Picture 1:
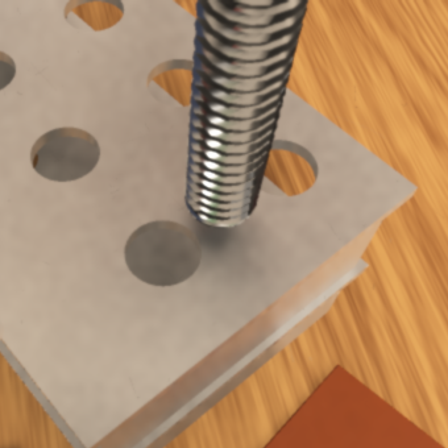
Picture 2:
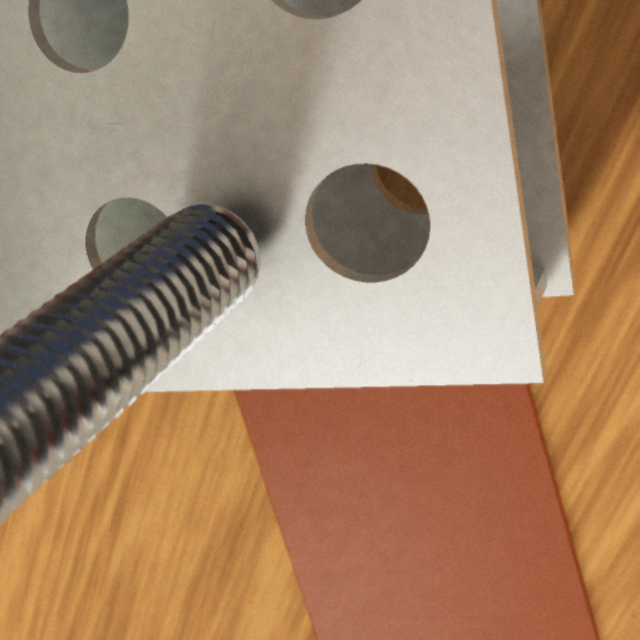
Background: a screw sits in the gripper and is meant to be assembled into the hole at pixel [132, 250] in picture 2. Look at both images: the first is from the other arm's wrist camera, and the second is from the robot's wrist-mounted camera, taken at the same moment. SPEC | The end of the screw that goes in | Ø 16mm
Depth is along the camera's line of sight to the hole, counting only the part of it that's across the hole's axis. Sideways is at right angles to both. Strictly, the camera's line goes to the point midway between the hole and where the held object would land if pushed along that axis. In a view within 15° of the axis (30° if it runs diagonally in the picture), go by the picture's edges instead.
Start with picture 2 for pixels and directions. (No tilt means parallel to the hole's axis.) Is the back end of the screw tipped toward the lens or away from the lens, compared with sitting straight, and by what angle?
Away from the lens, 3°
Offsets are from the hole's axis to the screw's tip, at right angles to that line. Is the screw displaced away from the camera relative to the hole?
No
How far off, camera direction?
14.1 mm too close to the camera.
